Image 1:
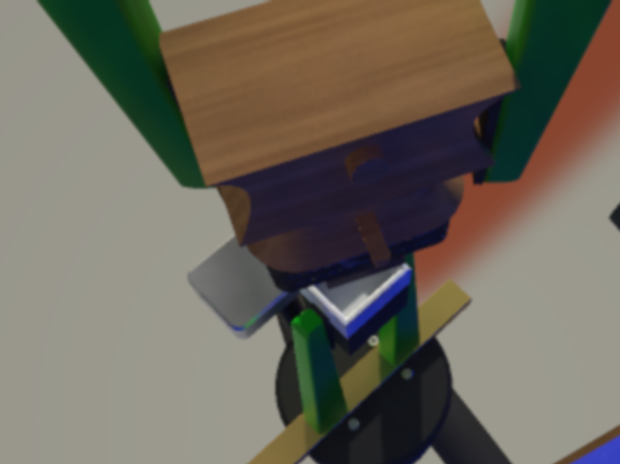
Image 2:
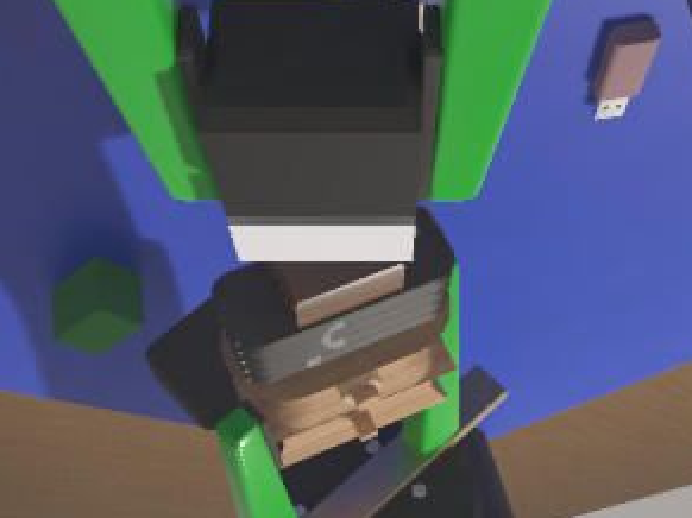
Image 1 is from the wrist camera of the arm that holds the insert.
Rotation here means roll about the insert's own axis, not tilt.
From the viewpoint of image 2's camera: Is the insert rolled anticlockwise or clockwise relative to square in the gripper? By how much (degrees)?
clockwise, 19.2°
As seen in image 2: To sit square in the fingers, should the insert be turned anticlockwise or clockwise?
anticlockwise
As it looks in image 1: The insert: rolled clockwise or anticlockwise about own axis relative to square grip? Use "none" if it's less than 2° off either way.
anticlockwise
